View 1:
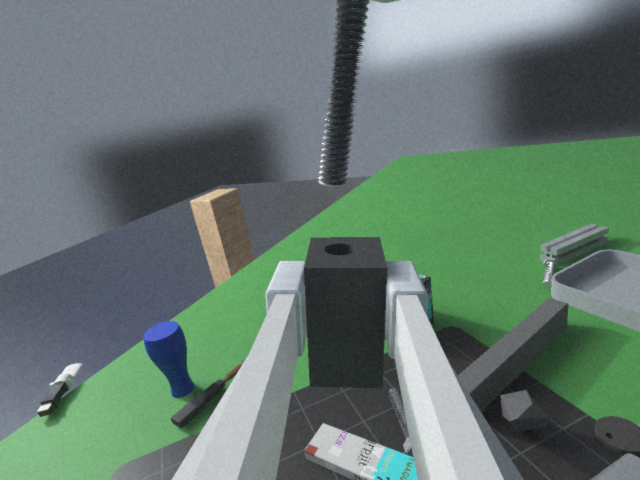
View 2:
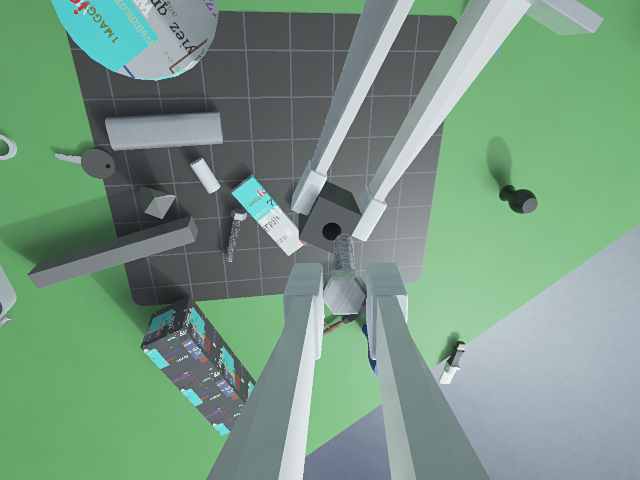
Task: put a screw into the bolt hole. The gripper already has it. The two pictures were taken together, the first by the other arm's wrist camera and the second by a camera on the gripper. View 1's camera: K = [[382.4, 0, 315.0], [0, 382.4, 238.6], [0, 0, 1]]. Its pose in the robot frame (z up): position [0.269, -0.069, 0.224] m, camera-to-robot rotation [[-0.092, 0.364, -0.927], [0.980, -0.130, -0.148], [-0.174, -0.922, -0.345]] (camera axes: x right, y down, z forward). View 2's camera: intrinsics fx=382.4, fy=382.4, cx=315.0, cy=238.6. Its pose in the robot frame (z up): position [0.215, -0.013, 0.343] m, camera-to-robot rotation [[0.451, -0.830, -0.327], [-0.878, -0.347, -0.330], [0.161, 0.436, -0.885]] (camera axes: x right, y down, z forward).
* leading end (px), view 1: (332, 184)
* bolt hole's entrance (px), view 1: (339, 249)
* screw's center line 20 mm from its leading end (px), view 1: (340, 107)
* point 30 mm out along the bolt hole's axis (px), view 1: (338, 149)
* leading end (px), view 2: (343, 242)
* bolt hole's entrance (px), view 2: (331, 231)
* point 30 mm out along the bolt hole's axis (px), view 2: (337, 258)
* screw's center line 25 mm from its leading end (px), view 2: (344, 263)
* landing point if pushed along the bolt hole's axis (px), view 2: (339, 224)
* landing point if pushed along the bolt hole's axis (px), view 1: (333, 255)

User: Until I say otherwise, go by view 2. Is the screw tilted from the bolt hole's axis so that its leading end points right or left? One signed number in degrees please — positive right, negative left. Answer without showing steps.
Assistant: +4.6

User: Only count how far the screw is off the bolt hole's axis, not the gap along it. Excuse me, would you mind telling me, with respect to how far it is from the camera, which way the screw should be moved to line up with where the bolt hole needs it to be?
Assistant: Farther from the camera

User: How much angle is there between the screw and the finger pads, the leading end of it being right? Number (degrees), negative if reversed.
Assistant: 0.0

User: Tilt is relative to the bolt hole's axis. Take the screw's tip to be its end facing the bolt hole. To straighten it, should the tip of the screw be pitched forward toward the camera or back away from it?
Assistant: The tip should be pitched forward toward the camera.

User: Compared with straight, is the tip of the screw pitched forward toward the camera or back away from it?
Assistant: The tip is pitched back away from the camera.
